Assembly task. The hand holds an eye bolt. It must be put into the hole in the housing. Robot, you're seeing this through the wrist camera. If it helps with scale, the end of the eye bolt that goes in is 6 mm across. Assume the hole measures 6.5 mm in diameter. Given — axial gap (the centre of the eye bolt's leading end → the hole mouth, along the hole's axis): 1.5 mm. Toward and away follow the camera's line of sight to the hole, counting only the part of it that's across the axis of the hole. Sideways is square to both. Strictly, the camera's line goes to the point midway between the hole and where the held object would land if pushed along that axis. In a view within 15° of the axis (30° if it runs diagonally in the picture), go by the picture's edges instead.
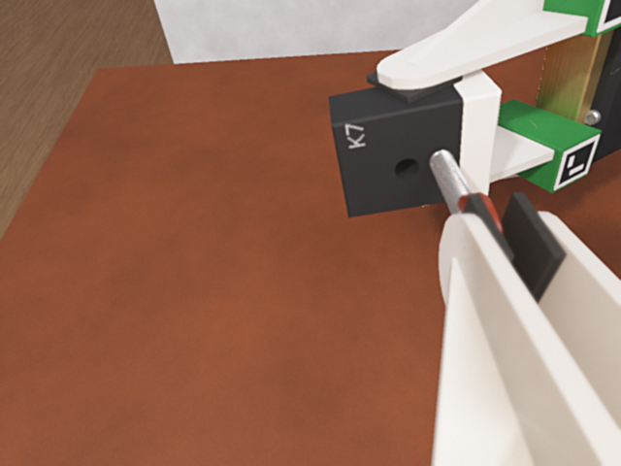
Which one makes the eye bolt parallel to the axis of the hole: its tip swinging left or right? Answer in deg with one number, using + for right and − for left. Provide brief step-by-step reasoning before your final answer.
Tip at [441, 160]
10 mm back along its center line: [451, 182]
If it were straight, that would be at [451, 182]
The difference has a component of 0.0 px left
At about 4.47 px/mm, that's 0.0 / 4.47 = 0.0 mm
Its tail end leans asin(0.0 / 10) = 0° that way
Final answer: 0
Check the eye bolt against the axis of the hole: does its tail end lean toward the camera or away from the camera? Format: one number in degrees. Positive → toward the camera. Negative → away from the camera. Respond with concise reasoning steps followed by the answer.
Tip at [441, 160]
10 mm back along its center line: [451, 182]
If it were straight, that would be at [451, 182]
The difference has a component of 0.0 px toward the camera
At about 3.21 px/mm, that's 0.0 / 3.21 = 0.0 mm
Its tail end leans asin(0.0 / 10) = 0° that way
Final answer: 0
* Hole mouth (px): [406, 169]
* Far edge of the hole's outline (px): [410, 177]
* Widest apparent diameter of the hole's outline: 25 px
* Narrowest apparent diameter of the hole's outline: 20 px
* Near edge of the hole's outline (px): [402, 159]
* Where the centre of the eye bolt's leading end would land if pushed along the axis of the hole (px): [439, 157]
